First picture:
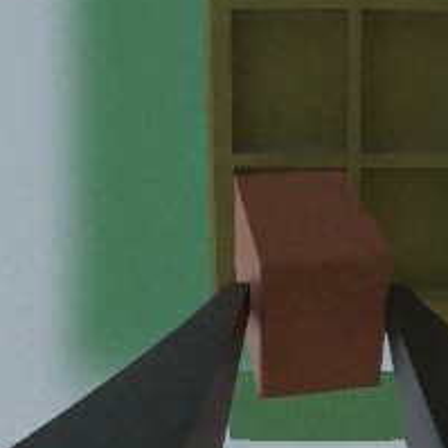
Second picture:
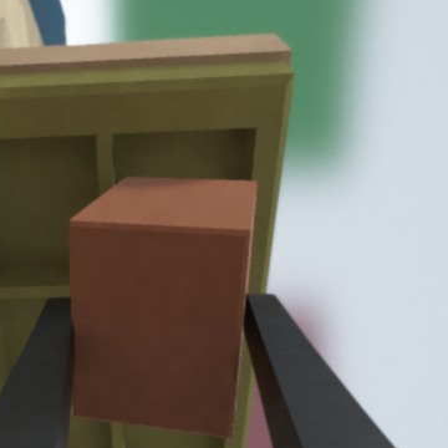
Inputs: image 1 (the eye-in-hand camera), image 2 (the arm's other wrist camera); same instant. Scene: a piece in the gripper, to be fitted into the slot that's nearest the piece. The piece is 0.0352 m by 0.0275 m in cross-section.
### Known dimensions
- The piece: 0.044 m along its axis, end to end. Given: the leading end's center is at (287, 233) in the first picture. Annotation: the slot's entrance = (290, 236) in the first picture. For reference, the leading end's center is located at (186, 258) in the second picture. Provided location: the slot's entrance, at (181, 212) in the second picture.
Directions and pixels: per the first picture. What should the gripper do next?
Swing the piece's tail end 13 degrees left and 14 degrees up in the image, pivoting on its leading end. Shift the piece 4.4 mm down in the image. Then guide it straight in.
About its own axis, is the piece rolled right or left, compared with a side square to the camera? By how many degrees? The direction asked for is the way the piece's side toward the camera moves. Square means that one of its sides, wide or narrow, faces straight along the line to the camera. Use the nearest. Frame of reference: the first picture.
Right, 19 degrees
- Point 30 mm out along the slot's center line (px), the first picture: (285, 268)
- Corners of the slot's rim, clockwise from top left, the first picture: (232, 166), (347, 166), (345, 302), (235, 302)
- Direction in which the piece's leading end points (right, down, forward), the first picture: [-0.22, -0.38, 0.90]
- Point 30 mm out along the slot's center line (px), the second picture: (194, 279)
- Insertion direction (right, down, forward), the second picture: [0.04, -0.58, 0.81]
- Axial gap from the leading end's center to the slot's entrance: 14.0 mm
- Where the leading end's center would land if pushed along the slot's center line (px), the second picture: (181, 229)
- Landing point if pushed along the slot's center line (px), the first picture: (289, 221)
